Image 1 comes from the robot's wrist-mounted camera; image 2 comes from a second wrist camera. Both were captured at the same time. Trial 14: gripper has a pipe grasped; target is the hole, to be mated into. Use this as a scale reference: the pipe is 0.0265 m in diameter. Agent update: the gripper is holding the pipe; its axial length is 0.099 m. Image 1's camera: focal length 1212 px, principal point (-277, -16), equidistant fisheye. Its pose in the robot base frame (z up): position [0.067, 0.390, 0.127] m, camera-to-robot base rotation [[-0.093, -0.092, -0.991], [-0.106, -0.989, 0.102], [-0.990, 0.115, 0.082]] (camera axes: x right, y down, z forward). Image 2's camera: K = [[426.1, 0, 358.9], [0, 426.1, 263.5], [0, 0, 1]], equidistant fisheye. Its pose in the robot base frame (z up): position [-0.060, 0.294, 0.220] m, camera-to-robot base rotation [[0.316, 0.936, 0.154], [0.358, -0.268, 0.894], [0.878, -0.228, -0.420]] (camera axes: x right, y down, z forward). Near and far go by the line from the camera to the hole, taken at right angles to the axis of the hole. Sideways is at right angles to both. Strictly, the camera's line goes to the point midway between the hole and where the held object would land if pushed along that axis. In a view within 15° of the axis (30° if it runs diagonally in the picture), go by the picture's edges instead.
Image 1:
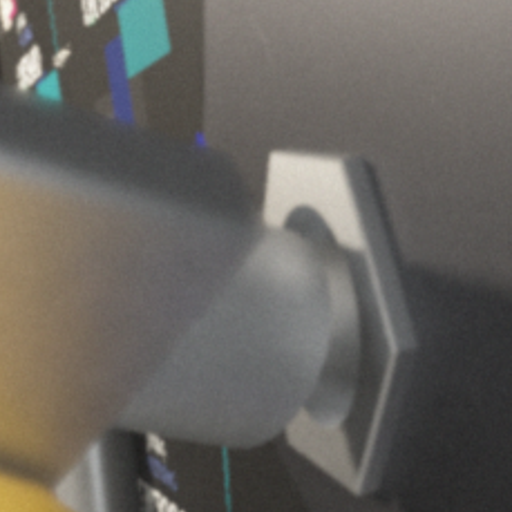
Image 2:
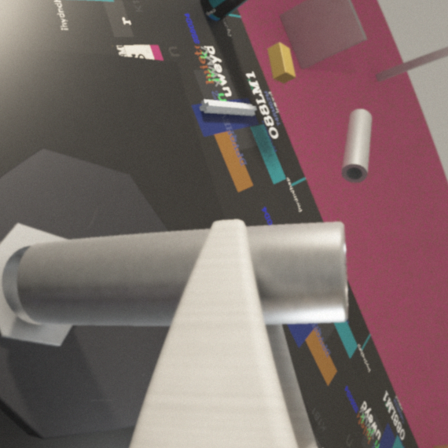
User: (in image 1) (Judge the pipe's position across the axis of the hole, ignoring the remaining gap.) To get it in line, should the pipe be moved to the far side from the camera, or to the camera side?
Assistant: To the far side from the camera, 1 mm.

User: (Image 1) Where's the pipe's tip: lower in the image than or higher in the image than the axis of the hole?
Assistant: Lower

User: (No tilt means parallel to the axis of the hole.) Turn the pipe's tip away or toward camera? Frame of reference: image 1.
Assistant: toward

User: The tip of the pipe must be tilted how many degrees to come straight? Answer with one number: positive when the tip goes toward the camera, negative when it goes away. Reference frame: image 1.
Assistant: +22°

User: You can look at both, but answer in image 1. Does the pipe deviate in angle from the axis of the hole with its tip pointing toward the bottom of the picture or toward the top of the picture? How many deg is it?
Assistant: Down, 18°

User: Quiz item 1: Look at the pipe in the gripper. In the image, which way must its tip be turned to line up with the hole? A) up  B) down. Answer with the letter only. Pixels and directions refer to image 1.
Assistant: A
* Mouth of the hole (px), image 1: (314, 316)
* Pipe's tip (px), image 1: (255, 337)
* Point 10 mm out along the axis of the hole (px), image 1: (237, 330)
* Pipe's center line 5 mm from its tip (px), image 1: (223, 330)
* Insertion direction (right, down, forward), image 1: [0.99, -0.11, -0.08]
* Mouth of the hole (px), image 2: (36, 284)
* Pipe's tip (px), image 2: (43, 283)
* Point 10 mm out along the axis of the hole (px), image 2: (46, 278)
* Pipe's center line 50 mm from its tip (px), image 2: (172, 278)
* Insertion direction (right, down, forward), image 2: [-0.88, 0.23, 0.42]
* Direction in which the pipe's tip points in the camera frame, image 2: [-1.00, 0.04, -0.01]
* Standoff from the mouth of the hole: 8 mm
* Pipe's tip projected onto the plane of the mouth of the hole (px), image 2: (35, 287)
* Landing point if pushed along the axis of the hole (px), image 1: (317, 326)
